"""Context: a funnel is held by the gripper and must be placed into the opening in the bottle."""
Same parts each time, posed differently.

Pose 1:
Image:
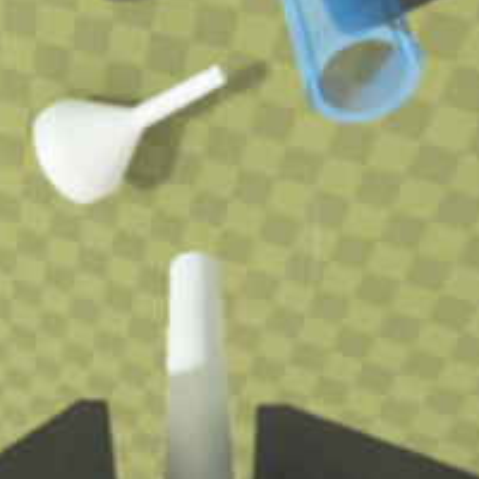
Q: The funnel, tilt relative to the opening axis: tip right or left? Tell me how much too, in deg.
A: 3 deg right
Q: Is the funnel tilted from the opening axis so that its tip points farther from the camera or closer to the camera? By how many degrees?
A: 1 deg farther

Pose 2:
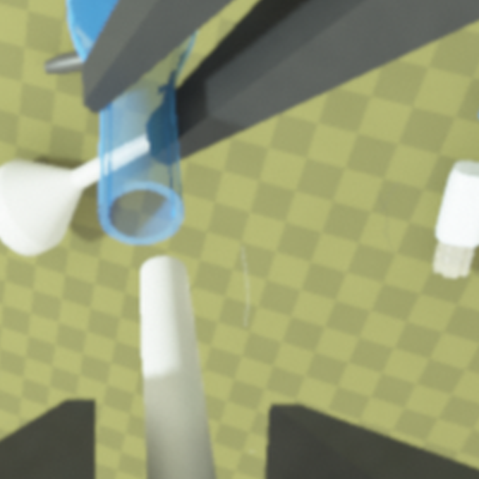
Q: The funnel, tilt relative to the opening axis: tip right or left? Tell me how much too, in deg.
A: 1 deg left
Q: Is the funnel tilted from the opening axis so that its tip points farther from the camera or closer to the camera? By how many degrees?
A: 1 deg farther
